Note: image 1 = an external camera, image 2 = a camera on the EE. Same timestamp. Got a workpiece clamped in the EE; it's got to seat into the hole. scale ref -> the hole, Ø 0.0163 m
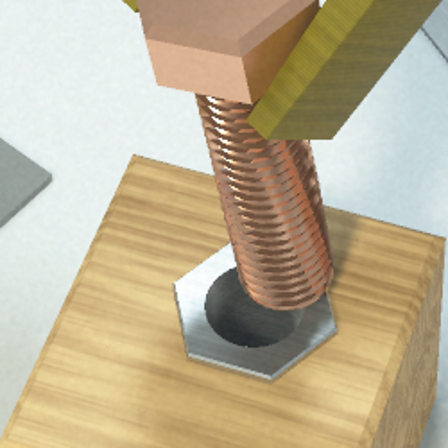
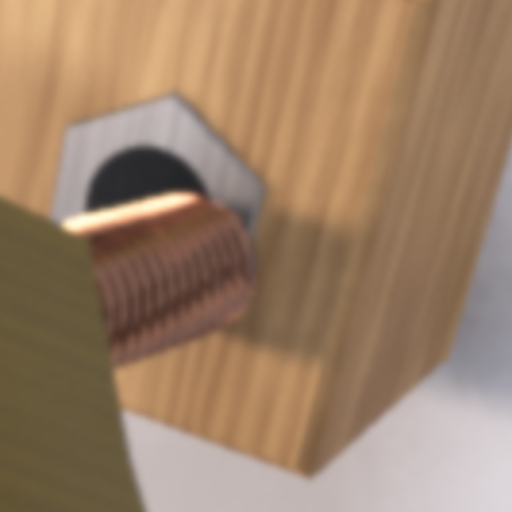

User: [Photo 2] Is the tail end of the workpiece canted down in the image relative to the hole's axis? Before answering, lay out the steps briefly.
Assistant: Tip at (195, 265)
10 mm back along its center line: (153, 278)
If it were straight, that would be at (156, 288)
The difference has a component of 10.4 px up in the image
At about 9.33 px/mm, that's 10.4 / 9.33 = 1.1 mm
Its tail end leans asin(1.1 / 10) = 6° that way, so its tip points down in the image
So: No
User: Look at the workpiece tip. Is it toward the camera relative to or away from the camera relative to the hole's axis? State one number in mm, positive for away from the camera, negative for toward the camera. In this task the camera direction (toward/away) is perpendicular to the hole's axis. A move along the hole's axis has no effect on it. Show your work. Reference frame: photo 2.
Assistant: Photo 2: tip at (195, 265), hole at (148, 217)
Photo 1: tip at (287, 272), hole at (254, 304)
Let g be the gap along the axis, d the offset away from photo 2's camera, and s the offset downward in photo 2
s ≈ 7.3 mm
In photo 2 it looks -2.3 mm out along the axis: 0.48 g + 0.87 d - 0.03 s = -2.3
In photo 1 it looks 5.1 mm out along the axis: 0.55 g - 0.77 d + 0.32 s = 5.1
Solving: g = 0.9 mm, d = -2.9 mm
So: -2.9
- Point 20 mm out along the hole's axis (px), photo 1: (251, 234)
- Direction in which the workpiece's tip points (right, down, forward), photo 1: [0.13, 0.63, 0.77]
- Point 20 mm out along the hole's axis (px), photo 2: (64, 260)
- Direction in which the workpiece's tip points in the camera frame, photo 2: [0.57, -0.26, 0.78]
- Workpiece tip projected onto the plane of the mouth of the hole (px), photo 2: (199, 263)
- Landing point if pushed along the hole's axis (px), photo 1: (287, 275)
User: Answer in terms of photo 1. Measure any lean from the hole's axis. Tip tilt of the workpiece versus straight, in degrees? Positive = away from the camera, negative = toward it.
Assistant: +2°
